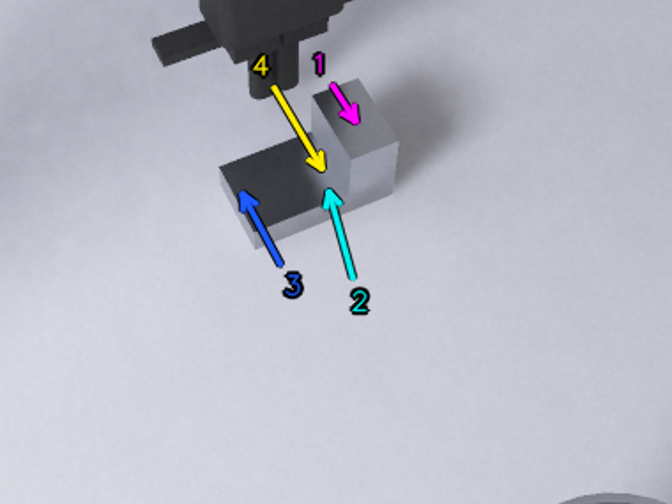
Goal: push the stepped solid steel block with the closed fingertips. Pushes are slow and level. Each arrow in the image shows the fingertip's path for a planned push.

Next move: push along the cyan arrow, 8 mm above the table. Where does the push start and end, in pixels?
From (352, 277) to (328, 191)

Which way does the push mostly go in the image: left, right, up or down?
up

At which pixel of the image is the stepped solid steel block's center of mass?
(324, 163)

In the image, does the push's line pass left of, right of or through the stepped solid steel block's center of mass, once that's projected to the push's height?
Through it

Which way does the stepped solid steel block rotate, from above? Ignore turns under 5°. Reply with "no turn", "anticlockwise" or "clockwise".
no turn
